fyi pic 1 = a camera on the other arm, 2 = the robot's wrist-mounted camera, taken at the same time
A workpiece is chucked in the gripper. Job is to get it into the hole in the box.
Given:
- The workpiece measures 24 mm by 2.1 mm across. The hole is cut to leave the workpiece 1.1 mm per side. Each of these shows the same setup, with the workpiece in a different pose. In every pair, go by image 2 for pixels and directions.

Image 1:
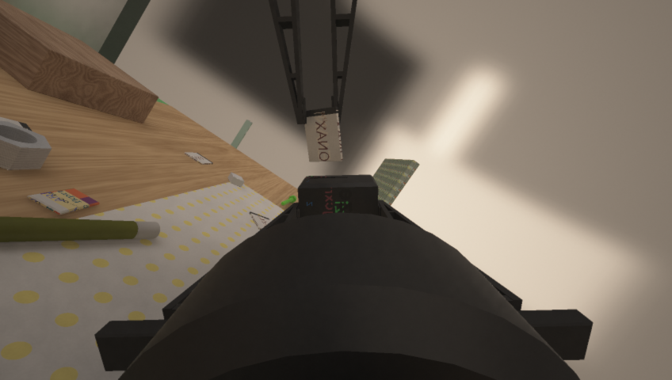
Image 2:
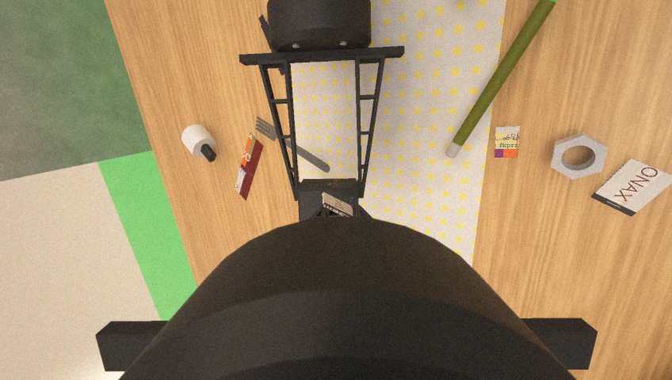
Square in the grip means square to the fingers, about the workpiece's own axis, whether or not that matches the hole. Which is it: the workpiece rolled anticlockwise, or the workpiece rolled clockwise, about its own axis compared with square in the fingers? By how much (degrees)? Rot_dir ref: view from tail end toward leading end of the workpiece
Clockwise, 29°

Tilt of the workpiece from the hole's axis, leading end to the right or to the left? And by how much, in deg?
Left, 4°

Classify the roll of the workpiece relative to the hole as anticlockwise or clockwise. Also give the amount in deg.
Clockwise, 29°
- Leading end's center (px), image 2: (336, 199)
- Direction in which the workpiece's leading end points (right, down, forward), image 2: [-0.06, -0.24, 0.97]

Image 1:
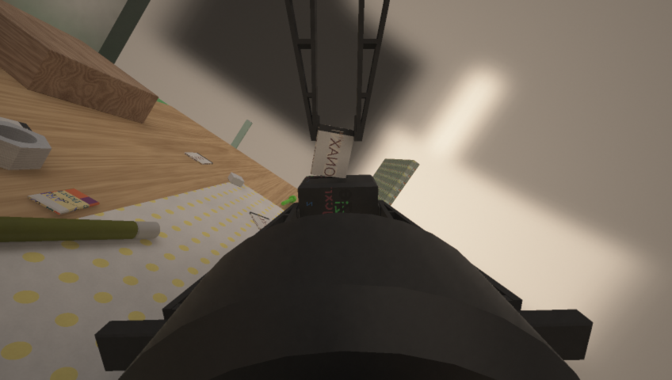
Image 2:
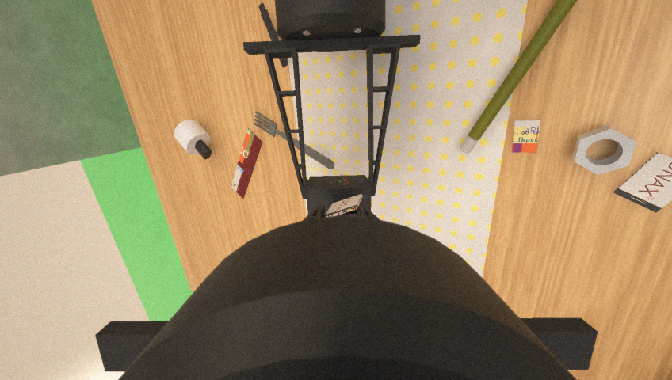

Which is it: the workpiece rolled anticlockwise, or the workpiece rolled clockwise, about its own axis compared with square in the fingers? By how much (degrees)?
Anticlockwise, 21°

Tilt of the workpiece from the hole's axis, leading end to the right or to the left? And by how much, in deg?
Right, 12°

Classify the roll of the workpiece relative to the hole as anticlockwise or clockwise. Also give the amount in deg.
Anticlockwise, 21°
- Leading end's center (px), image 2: (347, 199)
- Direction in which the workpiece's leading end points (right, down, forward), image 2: [0.20, -0.24, 0.95]
